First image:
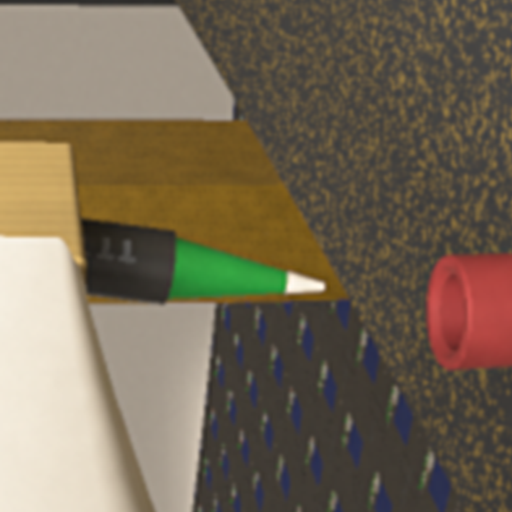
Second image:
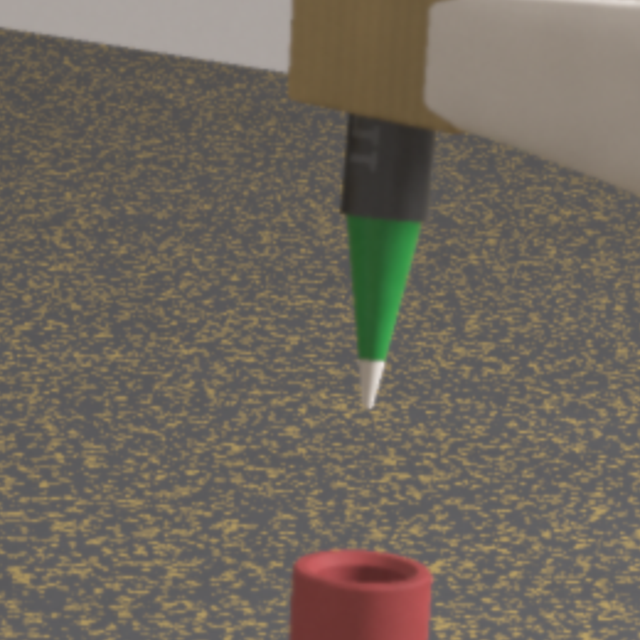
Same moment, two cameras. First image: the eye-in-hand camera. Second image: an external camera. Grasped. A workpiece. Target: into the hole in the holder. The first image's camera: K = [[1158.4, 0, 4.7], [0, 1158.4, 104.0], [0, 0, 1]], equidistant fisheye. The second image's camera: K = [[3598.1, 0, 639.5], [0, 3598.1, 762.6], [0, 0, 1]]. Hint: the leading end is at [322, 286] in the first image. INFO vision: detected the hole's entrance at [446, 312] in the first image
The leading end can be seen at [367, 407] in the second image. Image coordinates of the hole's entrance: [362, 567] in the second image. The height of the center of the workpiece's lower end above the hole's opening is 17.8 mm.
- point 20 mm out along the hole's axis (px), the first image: [309, 317]
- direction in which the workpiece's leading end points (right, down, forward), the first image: [0.99, 0.14, 0.02]
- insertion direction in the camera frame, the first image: [1.00, 0.01, 0.01]
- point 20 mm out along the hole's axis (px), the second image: [372, 397]
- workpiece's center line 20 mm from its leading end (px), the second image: [382, 231]
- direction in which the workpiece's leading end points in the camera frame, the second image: [-0.10, 0.98, 0.18]
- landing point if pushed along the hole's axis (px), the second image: [358, 558]
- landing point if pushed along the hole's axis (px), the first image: [444, 282]

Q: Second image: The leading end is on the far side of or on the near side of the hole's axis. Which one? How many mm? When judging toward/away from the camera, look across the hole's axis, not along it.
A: 4.1 mm to the far side

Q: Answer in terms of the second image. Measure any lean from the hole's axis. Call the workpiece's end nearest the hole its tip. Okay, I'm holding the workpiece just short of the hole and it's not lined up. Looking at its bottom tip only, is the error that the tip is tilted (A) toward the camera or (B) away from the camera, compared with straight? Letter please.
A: A

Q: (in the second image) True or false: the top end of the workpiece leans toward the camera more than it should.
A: False

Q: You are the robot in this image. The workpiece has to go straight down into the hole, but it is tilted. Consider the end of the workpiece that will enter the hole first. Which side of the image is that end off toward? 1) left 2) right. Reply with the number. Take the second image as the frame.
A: 1

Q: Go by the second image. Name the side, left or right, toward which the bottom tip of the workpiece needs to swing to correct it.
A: right
